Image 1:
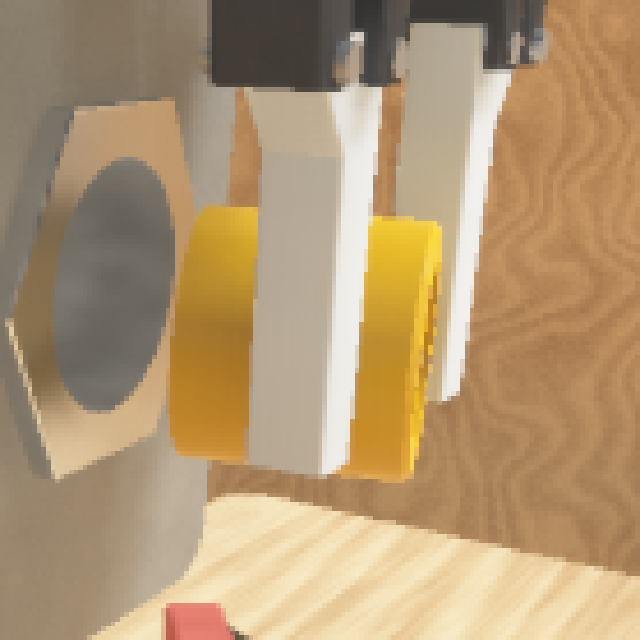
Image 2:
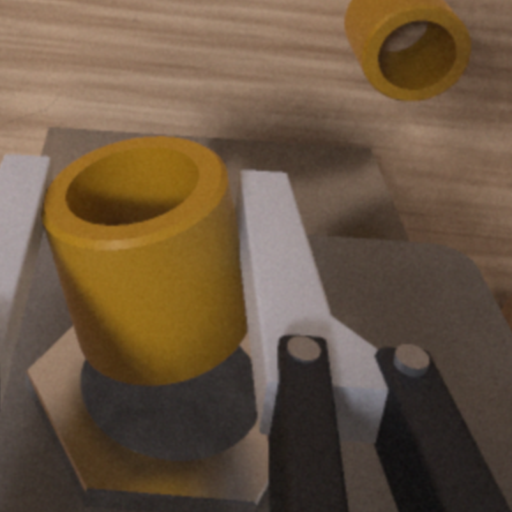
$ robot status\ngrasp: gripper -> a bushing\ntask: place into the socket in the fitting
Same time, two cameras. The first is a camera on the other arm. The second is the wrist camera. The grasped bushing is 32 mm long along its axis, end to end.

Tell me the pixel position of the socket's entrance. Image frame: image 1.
(117, 287)
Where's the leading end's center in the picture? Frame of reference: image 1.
(196, 332)
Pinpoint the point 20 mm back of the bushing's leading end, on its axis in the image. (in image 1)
(338, 345)
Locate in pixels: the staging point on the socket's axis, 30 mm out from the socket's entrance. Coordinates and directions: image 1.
(313, 314)
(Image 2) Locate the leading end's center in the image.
(163, 315)
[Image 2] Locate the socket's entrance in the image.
(171, 381)
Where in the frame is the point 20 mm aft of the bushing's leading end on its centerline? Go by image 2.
(144, 235)
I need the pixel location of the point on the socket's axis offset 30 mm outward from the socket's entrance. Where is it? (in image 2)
(182, 261)
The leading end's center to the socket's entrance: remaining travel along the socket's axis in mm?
11.9 mm
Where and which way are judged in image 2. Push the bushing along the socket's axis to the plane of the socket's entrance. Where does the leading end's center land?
(160, 360)
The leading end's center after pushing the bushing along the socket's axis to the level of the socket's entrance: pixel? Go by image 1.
(122, 320)
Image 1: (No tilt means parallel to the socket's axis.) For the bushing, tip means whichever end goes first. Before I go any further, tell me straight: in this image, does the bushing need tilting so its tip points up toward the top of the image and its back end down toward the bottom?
Yes
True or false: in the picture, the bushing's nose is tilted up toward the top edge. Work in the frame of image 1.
False
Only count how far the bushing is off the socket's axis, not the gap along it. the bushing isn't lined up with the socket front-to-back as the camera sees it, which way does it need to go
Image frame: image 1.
forward, toward the camera
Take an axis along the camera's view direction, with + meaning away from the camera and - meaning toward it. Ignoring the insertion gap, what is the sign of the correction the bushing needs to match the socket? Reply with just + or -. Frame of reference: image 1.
-
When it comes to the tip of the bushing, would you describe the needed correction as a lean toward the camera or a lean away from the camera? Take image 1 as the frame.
Away
